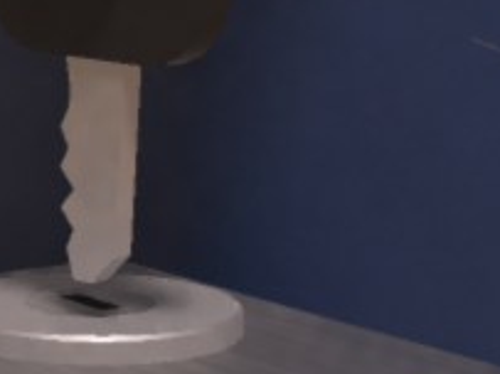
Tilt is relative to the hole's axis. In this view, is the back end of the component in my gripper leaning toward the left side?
No
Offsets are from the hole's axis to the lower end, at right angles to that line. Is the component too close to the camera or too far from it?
Too close
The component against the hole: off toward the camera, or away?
toward the camera
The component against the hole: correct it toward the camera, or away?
away
